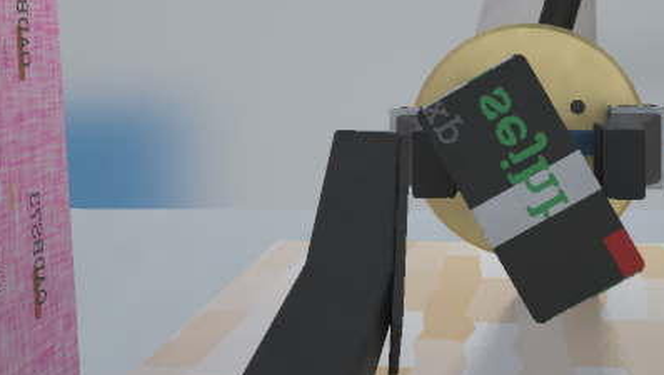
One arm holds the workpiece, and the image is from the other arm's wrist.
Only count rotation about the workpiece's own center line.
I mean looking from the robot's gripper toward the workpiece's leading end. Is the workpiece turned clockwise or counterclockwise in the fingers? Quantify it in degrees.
clockwise, 30°
